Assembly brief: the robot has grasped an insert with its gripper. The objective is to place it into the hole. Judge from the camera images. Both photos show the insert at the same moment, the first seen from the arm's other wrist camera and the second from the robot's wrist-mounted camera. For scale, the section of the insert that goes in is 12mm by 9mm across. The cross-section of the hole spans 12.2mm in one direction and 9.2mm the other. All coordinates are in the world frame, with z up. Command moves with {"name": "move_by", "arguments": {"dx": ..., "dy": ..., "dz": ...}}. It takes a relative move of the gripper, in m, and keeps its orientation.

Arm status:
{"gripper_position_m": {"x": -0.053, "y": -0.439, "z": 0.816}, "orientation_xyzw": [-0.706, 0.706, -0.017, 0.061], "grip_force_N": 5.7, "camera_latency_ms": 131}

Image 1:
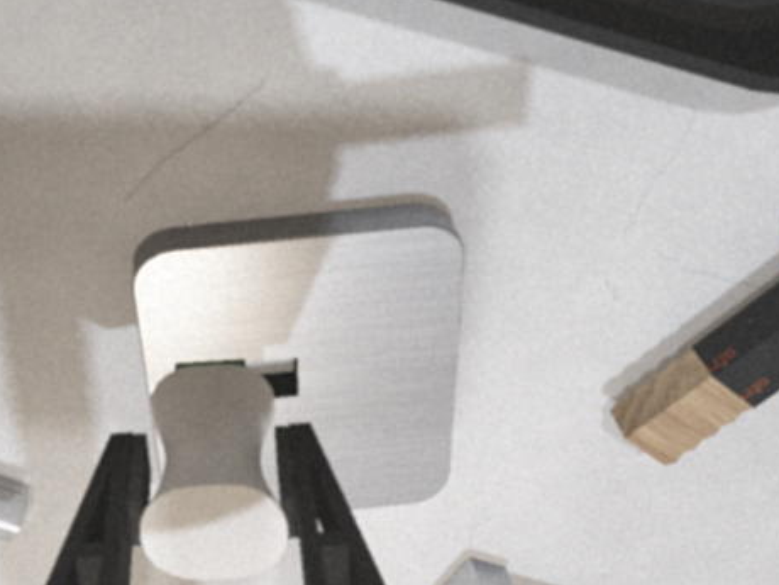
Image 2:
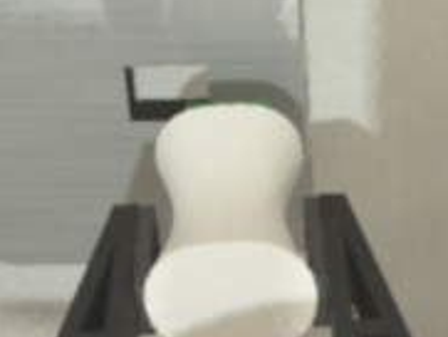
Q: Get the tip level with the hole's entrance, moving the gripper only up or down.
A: {"name": "move_by", "arguments": {"dx": 0.000, "dy": 0.000, "dz": -0.003}}
